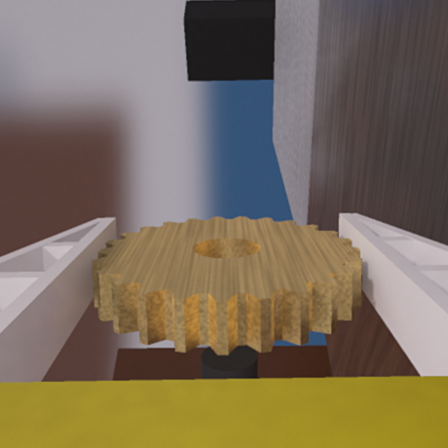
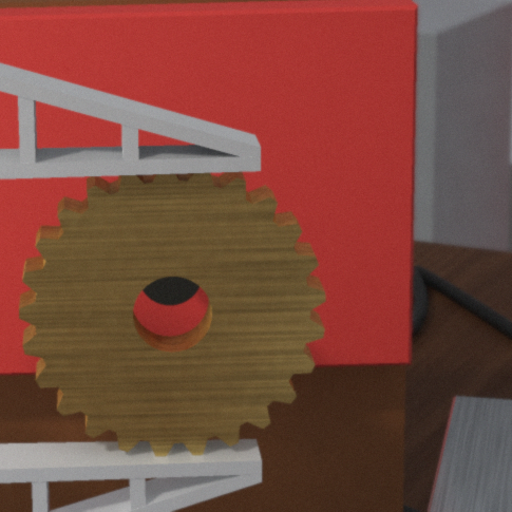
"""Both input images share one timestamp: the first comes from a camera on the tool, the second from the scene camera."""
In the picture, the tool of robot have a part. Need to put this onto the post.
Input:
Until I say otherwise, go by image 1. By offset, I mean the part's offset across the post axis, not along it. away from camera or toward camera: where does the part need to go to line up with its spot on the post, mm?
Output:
away from camera, 0.9 mm
